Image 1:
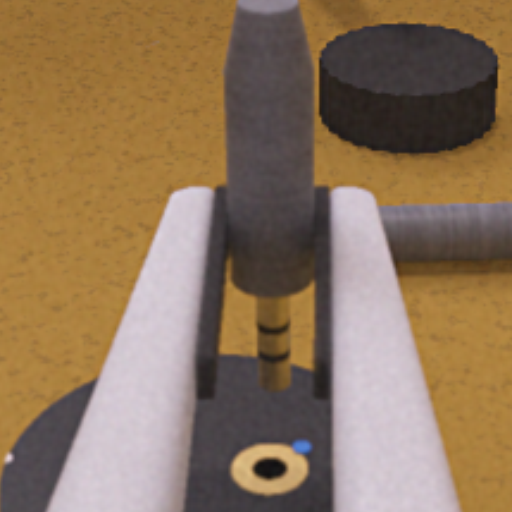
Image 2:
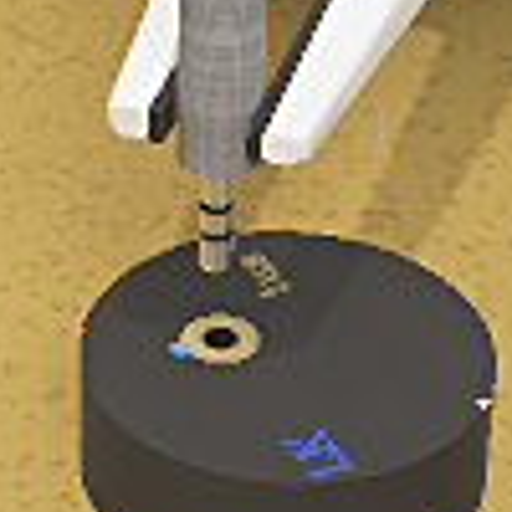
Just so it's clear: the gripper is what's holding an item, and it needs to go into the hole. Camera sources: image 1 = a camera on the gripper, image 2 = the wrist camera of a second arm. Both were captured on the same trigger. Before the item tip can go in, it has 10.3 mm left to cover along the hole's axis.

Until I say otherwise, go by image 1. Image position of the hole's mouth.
(269, 468)
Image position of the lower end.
(274, 385)
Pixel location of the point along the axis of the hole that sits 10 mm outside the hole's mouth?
(268, 395)
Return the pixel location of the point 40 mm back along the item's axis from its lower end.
(268, 41)
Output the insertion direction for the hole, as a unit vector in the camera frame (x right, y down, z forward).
[0.00, 0.88, 0.47]
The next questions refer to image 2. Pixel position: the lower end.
(214, 265)
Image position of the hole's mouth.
(220, 338)
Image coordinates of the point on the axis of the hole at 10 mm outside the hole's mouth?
(223, 263)
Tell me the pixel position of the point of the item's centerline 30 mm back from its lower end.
(222, 21)
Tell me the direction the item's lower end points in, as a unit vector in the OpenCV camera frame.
[0.01, 0.83, 0.56]
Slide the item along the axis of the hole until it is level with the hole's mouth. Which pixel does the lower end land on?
(212, 344)
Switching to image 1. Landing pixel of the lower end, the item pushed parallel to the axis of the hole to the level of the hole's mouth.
(275, 461)
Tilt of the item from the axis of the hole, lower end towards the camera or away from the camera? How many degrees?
0°
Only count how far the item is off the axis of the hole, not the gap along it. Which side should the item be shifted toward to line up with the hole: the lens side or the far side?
the lens side
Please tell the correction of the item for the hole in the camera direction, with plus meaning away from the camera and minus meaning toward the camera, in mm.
-1.2 mm
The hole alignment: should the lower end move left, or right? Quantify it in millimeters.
left, 0.6 mm
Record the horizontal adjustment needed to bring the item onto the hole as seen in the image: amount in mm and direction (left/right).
0.6 mm left
